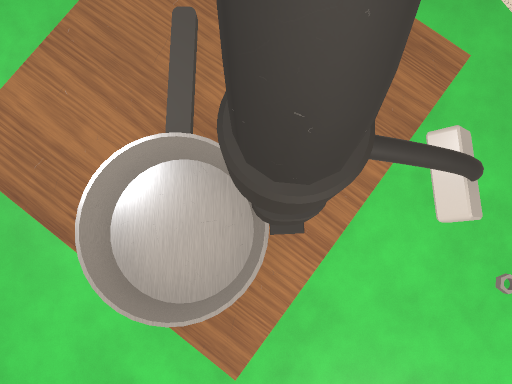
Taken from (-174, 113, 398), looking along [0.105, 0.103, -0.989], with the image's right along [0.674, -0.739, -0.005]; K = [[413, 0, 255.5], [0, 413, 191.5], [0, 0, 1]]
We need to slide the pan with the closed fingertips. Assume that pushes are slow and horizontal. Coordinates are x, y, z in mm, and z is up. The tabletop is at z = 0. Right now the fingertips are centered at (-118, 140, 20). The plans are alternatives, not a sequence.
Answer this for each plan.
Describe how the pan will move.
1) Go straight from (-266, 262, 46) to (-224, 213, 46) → It slides along with almost no turn.
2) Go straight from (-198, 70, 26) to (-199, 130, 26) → It slides along with almost no turn.
